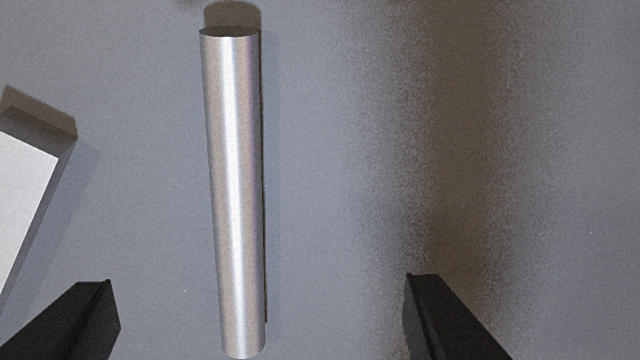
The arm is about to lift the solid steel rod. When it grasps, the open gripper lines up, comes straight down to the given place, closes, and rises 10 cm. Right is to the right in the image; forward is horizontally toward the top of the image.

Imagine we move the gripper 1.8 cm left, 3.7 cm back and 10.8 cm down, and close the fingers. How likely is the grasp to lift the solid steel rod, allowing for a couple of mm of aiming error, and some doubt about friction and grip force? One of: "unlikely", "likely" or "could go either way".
likely
